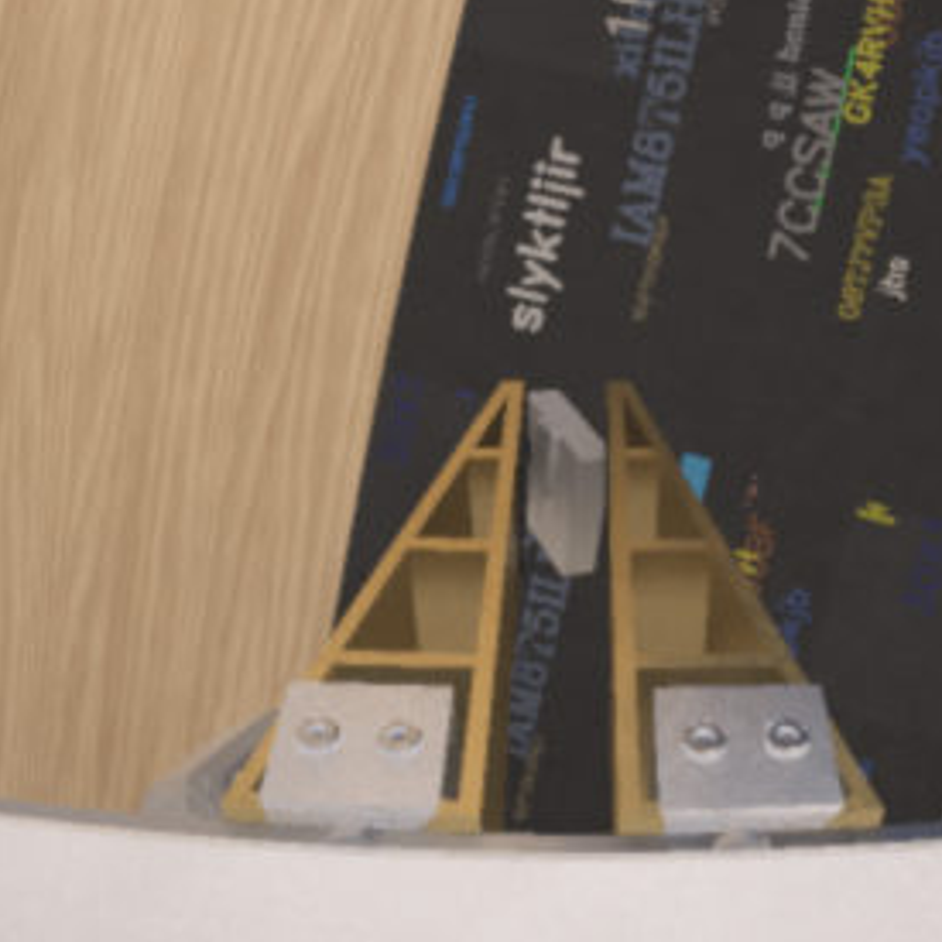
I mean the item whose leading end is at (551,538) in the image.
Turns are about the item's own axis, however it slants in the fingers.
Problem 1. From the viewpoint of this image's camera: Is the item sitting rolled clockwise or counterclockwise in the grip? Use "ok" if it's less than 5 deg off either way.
Counterclockwise
